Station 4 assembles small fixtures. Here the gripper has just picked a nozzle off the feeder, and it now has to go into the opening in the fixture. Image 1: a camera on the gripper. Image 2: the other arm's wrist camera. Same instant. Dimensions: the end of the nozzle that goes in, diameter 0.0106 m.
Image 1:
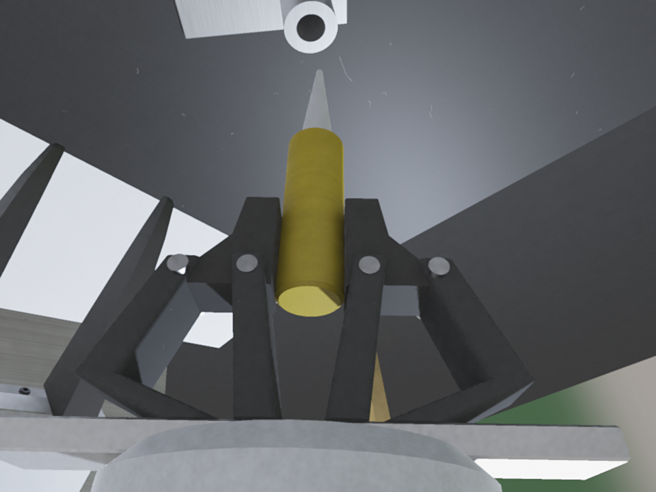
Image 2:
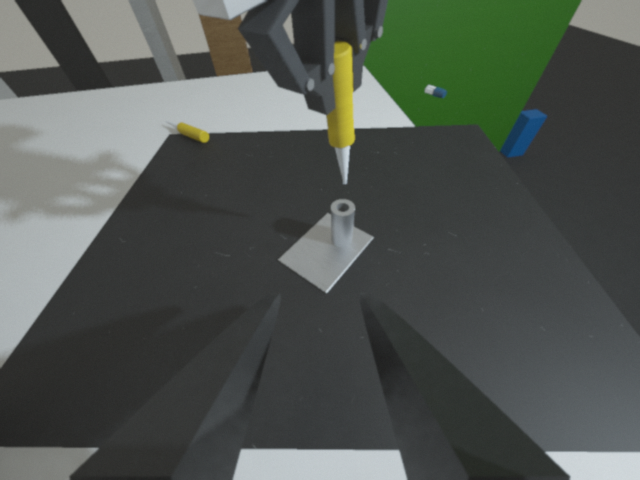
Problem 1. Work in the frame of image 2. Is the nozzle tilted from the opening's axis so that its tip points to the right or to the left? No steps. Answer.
Right

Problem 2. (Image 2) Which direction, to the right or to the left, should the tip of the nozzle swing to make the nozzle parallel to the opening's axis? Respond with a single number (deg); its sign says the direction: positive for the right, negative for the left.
-5

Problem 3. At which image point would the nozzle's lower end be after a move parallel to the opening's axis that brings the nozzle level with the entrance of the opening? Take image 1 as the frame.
[311, 31]

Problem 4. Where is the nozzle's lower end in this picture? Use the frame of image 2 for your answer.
[345, 183]

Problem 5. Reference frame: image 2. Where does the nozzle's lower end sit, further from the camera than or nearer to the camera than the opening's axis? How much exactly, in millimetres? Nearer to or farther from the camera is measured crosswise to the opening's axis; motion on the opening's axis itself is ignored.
Nearer, 1 mm

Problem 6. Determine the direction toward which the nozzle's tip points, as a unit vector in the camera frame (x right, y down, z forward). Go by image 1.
[0.02, -0.81, 0.59]

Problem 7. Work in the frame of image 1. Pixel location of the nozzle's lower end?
[319, 72]

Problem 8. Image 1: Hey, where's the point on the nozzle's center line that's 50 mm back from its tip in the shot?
[315, 175]

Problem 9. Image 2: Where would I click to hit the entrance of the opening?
[342, 207]

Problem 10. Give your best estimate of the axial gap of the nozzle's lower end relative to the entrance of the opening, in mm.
26 mm

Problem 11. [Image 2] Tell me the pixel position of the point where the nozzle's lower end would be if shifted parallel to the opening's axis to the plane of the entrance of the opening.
[343, 207]

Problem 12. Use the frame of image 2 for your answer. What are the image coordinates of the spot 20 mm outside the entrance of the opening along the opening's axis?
[343, 188]

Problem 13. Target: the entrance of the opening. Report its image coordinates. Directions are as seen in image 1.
[311, 28]

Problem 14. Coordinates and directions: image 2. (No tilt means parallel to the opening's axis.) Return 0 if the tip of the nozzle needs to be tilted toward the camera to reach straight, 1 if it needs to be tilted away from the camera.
0

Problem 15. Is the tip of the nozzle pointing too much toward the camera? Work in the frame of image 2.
No

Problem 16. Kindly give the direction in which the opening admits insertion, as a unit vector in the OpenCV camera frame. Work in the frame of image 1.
[-0.13, -0.81, 0.58]

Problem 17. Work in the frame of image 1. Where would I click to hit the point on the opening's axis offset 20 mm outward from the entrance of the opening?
[317, 58]
